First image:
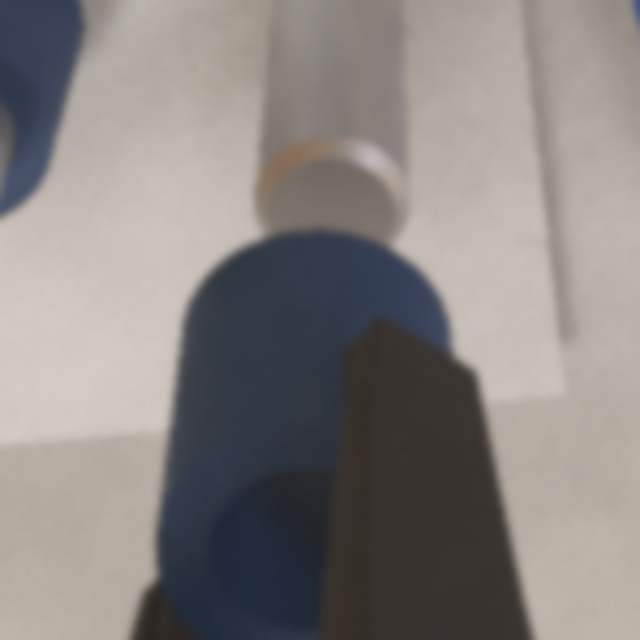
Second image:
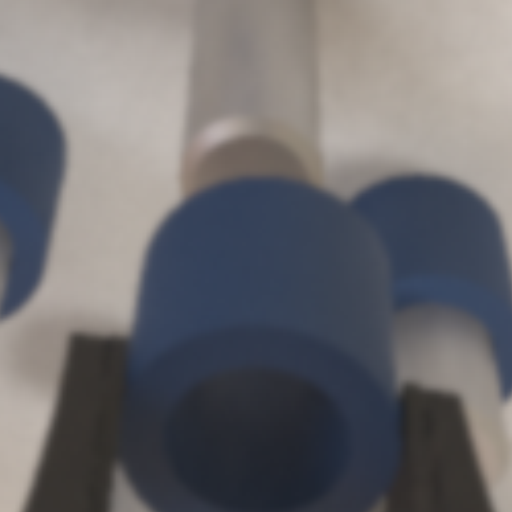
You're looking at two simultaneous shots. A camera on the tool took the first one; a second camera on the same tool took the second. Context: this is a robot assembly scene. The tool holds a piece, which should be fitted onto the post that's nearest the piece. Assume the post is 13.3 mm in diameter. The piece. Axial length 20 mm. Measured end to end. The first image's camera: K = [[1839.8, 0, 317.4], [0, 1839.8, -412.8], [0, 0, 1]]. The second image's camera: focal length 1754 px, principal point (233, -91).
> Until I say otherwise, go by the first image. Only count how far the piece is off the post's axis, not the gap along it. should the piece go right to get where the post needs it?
yes
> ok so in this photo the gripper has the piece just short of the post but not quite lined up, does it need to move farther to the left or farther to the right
farther to the right
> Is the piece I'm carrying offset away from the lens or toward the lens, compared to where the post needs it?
It's offset away from the lens.
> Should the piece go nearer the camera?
Yes
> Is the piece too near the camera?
No
